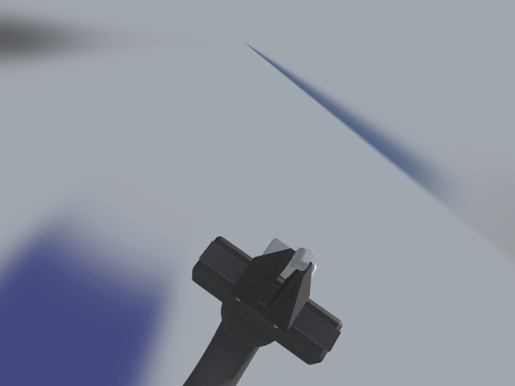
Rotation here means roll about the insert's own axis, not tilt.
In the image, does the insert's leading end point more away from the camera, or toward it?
toward
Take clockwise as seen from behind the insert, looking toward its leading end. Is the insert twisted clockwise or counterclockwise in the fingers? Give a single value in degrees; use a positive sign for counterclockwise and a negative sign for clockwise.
-11
